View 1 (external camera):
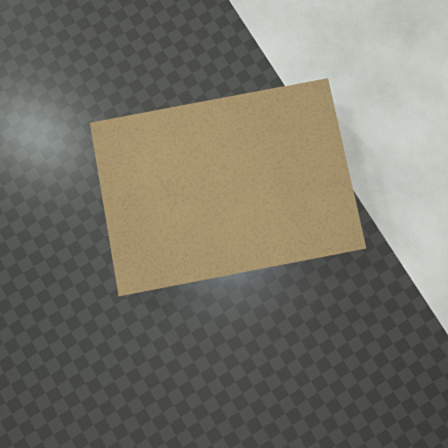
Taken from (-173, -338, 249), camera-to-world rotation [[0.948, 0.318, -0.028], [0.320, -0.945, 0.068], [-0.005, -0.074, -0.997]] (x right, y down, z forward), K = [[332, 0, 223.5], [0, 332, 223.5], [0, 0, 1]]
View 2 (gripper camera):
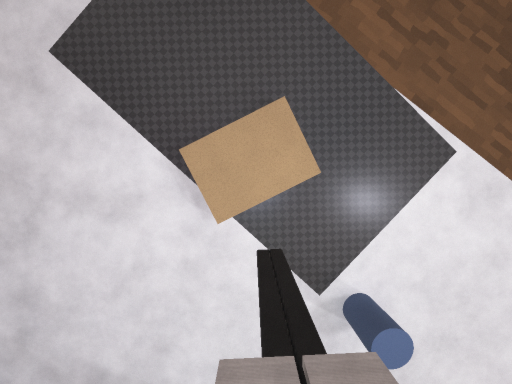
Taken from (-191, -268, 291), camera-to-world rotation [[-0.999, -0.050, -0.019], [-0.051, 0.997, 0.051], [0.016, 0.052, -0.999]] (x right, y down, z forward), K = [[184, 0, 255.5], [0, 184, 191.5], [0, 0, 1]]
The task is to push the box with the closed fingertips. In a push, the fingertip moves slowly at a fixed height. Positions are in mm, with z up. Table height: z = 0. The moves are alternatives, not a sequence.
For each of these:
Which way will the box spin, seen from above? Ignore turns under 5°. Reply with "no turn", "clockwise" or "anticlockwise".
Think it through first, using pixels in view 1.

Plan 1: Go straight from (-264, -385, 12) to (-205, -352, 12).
Center of mass: (225, 188)
Path: (81, 270) to (177, 252)
Looking along the push, its line passes 38 mm right of the center of mass.
Pushing on the right turns it counterclockwise.
Answer: anticlockwise

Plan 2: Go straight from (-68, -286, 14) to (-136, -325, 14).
Center of mass: (225, 188)
Path: (388, 226) to (280, 246)
Looking along the push, its line passes 48 mm left of the center of mass.
Pushing on the left turns it clockwise.
Answer: clockwise

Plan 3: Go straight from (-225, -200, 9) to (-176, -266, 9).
Center of mass: (225, 188)
Path: (218, 52) to (253, 154)
Looking along the push, its line passes 28 mm left of the center of mass.
Pushing on the left turns it clockwise.
Answer: clockwise

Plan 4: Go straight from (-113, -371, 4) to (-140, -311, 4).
Center of mass: (225, 188)
Path: (290, 318) to (279, 227)
Looking along the push, its line passes 36 mm right of the center of mass.
Pushing on the right turns it counterclockwise.
Answer: anticlockwise

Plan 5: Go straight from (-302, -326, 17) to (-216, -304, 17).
Center of mass: (225, 188)
Path: (58, 173) to (182, 182)
Looking along the push, its line passes 1 mm left of the center of mass.
That leaves almost no lever to turn it.
Answer: no turn

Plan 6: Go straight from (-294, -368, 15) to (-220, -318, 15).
Center of mass: (225, 188)
Path: (49, 233) to (171, 200)
Looking along the push, its line passes 2 mm left of the center of mass.
That leaves almost no lever to turn it.
Answer: no turn

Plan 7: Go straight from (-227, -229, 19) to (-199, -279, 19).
Center of mass: (225, 188)
Path: (202, 79) to (217, 156)
Looking along the push, its line passes 2 mm right of the center of mass.
That leaves almost no lever to turn it.
Answer: no turn

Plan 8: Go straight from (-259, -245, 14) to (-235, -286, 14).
Center of mass: (225, 188)
Path: (155, 90) to (166, 152)
Looking along the push, its line passes 37 mm right of the center of mass.
Pushing on the right turns it counterclockwise.
Answer: anticlockwise
